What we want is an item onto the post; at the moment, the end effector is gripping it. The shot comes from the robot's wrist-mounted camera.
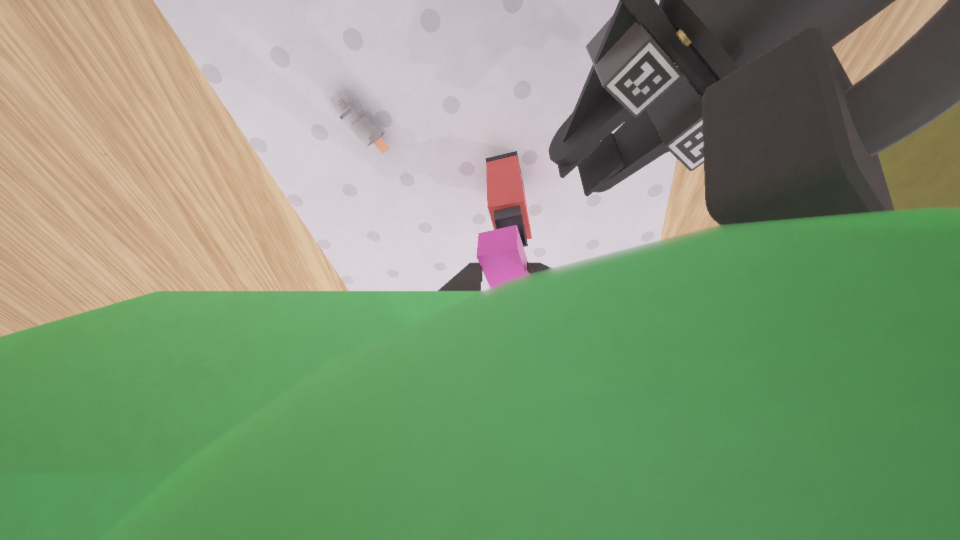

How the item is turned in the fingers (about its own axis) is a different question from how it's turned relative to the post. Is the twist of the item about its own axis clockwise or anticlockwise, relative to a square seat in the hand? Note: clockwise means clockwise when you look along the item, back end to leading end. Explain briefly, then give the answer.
Across its leading end, its midline runs from [486, 252] to [522, 245]
Square in the fingers, that would run from [485, 248] to [523, 249]
So it's rolled about 18° anticlockwise
So: anticlockwise
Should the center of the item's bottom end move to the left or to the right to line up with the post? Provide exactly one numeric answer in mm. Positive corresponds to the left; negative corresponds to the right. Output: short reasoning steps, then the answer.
Leading end at [504, 248], post at [511, 233]
Gap along the axis ≈ 11.8 mm
Pushed straight on, it lands at [503, 234]
Its miss has a component of 8.4 px to the left
Scale that way ≈ 1.82 px/mm
Offset = 8.4 / 1.82 = 4.6 mm
So: -4.6
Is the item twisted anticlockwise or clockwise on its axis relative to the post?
anticlockwise
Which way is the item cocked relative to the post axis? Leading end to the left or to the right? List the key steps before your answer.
Leading end at [504, 248]
10 mm back along its center line: [504, 261]
If it were straight, that would be at [505, 261]
The difference has a component of 1.0 px to the left
At about 1.97 px/mm, that's 1.0 / 1.97 = 0.5 mm
Its back end leans asin(0.5 / 10) = 3° that way, so its leading end points to the right
So: right
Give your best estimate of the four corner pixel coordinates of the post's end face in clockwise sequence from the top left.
[494, 220], [521, 214], [528, 246], [502, 250]
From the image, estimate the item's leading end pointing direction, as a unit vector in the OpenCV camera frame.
[0.05, -0.70, 0.71]
